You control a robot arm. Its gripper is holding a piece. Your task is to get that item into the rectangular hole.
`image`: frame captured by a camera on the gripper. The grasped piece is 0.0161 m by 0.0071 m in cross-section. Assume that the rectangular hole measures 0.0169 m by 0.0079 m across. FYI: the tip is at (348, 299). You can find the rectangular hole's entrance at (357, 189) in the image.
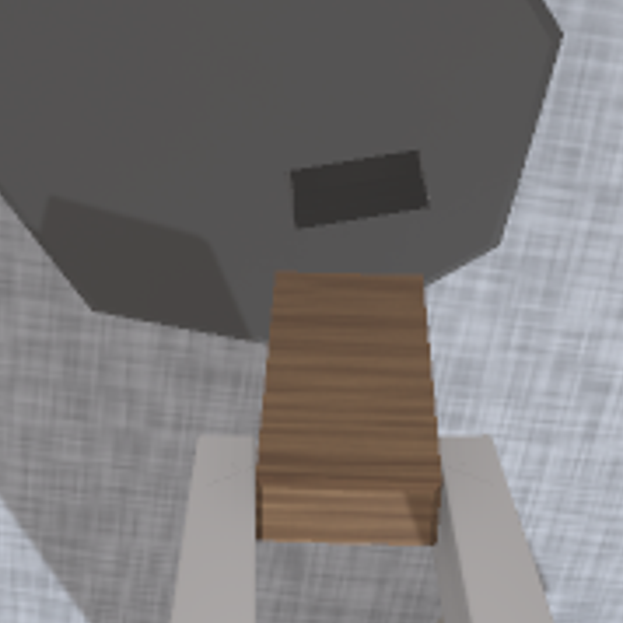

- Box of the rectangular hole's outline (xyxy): [283, 149, 429, 229]
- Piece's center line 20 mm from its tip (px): (348, 397)
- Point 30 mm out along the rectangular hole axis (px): (372, 307)
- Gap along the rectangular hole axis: 20.6 mm
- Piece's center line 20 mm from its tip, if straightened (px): (357, 395)
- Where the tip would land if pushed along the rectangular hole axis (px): (340, 219)

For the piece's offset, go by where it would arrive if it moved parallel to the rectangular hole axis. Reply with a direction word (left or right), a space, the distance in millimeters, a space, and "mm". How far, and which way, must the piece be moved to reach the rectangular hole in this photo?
right 2.5 mm

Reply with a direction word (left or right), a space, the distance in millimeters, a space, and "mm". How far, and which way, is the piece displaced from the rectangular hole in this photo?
left 2.5 mm

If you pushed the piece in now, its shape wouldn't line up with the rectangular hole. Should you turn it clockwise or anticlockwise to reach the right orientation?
Turn it anticlockwise.

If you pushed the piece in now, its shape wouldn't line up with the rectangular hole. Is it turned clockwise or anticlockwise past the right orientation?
It's turned clockwise past it.

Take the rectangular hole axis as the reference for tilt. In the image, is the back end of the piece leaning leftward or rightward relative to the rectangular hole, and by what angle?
Leftward, 3°

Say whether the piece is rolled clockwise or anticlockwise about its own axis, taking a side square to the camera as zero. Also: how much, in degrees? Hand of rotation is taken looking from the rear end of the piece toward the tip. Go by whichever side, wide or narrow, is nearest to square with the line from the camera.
Clockwise, 2 degrees

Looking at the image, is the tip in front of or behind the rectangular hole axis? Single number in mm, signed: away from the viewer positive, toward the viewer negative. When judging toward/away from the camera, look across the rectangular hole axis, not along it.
3.8
